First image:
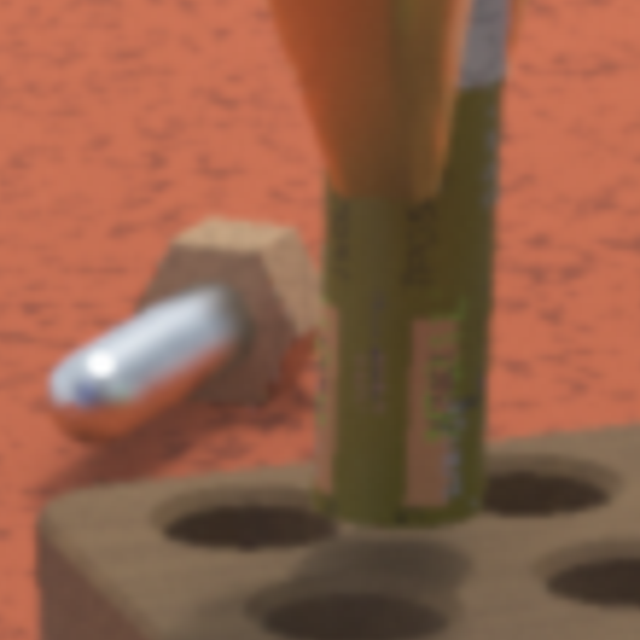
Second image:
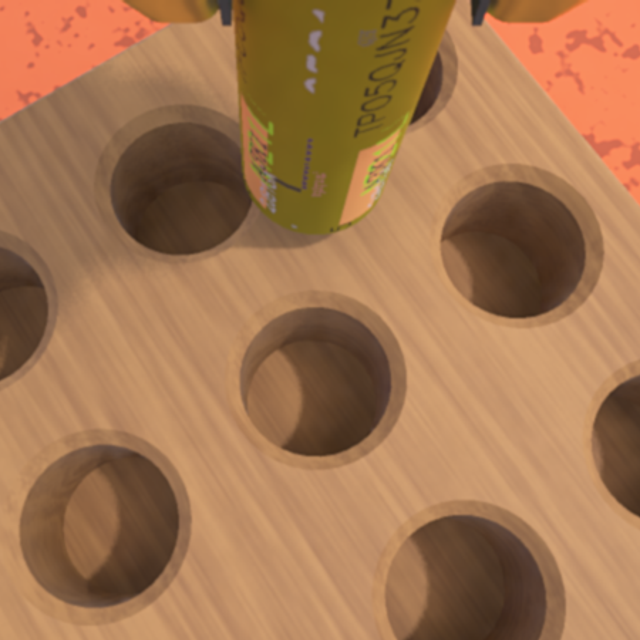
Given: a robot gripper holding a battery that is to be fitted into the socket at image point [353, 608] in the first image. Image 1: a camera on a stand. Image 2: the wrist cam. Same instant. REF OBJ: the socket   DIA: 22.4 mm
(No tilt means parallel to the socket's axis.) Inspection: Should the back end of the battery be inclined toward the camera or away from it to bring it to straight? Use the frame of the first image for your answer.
The back end should be inclined 2° toward the camera.
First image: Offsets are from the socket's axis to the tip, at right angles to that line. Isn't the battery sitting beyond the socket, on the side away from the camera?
Yes
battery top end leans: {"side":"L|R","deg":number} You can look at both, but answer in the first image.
{"side":"R","deg":2}
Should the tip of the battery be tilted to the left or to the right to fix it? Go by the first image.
The tip should be tilted to the right.
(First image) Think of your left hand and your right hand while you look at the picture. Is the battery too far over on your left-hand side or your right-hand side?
It's too far over on the right-hand side.
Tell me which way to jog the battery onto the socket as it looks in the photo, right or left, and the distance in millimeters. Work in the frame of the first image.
Left, 5.2 millimeters
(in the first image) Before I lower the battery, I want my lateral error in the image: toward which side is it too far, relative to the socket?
The right.
